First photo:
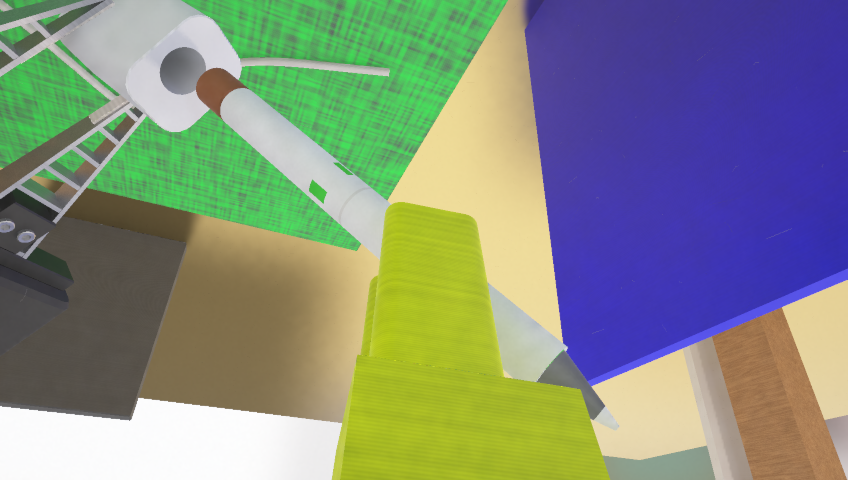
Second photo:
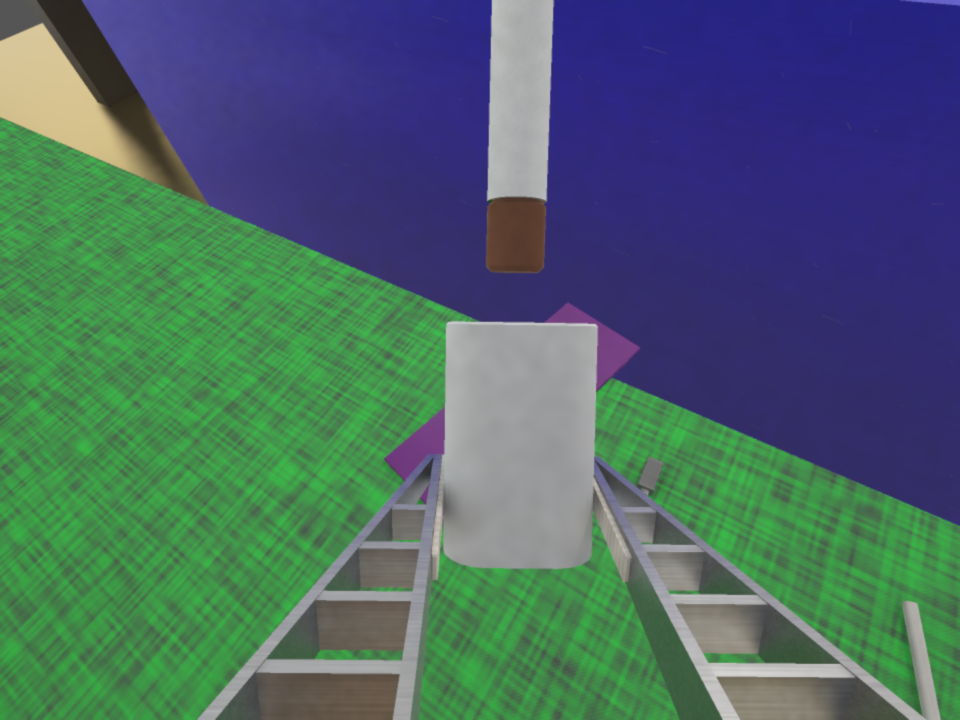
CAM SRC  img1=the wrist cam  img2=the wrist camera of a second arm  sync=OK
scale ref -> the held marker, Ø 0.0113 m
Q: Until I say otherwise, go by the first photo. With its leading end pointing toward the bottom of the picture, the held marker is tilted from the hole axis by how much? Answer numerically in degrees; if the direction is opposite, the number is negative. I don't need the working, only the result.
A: -4
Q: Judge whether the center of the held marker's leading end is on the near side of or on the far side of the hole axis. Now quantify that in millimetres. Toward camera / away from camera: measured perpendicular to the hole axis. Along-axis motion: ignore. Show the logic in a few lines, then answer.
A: The first photo: leading end at x=213, y=85, hole at x=183, y=71
The second photo: leading end at x=514, y=272, hole at x=504, y=323
Let g be the gap along the axis, d the offset away from the first photo's camera, and s the offset downward in the first photo
s ≈ -1.6 mm
In the first photo it looks 7.9 mm out along the axis: 0.59 g + 0.8 d + 0.01 s = 7.9
In the second photo it looks 10.1 mm out along the axis: 1.0 g + 0.01 s = 10.1
Solving: g = 10.1 mm, d = 2.4 mm
Answer: far side, 2.4 mm
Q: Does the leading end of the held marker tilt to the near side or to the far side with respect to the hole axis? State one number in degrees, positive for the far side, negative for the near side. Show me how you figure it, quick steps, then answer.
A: If it were straight, the held marker would be seen about 39° from end-on
It's seen about 39° from end-on
Its back end leans 39 - 39 = 0°
Answer: 0
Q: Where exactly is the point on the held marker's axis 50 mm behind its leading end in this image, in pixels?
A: x=321, y=177
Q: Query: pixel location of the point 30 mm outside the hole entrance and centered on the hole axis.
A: x=247, y=115
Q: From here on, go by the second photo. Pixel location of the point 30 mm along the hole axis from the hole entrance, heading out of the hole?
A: x=507, y=165
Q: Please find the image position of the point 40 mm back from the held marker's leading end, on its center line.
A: x=520, y=56
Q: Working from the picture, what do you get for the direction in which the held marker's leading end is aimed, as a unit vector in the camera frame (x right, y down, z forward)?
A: [-0.02, 0.99, 0.12]
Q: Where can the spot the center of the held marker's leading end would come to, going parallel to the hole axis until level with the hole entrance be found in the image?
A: x=513, y=323
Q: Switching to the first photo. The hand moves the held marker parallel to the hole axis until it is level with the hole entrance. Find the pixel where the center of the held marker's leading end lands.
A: x=193, y=71
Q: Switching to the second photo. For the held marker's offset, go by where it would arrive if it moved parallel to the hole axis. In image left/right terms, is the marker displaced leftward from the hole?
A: No
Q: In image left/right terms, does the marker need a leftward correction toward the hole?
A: Yes
